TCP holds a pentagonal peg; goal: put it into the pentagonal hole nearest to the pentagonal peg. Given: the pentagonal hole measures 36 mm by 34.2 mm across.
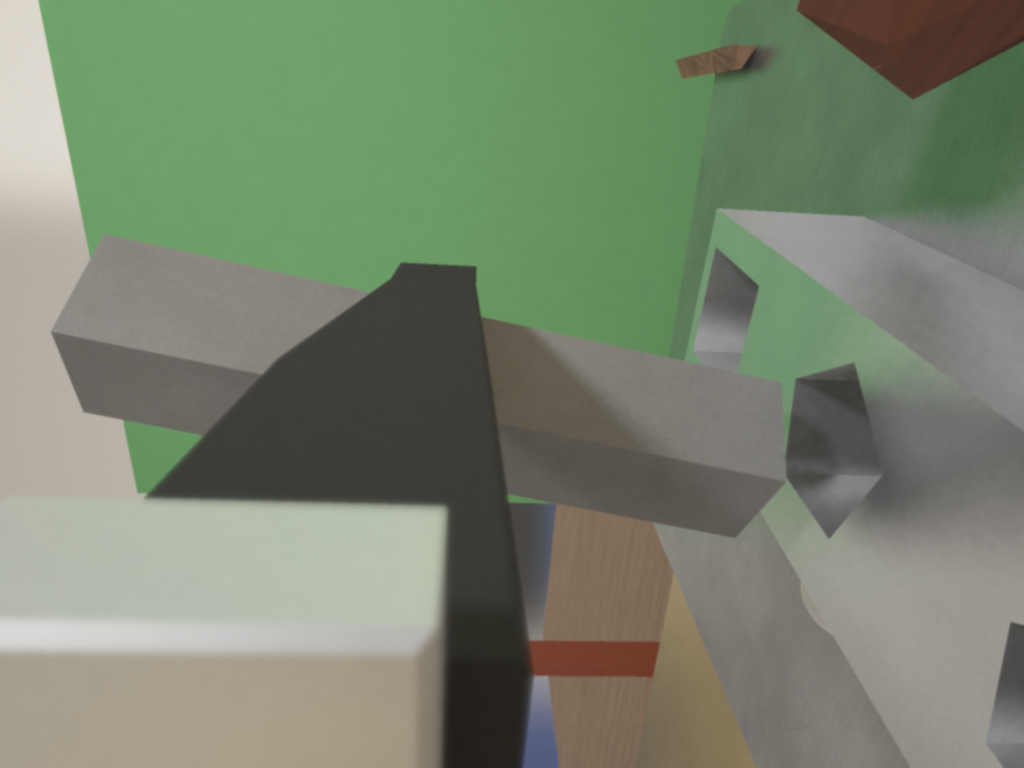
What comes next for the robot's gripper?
Tilt the pentagonal peg's tail end 10° toward the bottom of the picture and 3° further from the camera, pivoting on its tip. Move the pentagonal peg 2.5 mm toward the top of the picture and 9.8 mm nearer to the camera. Then guide it straight in.

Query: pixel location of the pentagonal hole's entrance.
(825, 444)

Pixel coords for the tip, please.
(746, 454)

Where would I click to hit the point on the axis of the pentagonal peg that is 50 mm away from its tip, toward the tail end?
(524, 408)

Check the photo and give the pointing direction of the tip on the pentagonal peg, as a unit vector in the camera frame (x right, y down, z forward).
[0.97, 0.20, 0.10]

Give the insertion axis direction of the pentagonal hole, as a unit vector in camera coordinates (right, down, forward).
[1.00, 0.04, 0.07]

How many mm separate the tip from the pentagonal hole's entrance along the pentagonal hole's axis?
12.2 mm

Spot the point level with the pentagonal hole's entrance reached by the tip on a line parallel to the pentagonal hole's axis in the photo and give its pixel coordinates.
(800, 455)

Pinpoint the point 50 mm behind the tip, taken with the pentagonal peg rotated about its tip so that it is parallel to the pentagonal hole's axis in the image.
(518, 447)

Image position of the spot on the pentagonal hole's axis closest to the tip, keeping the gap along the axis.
(767, 443)
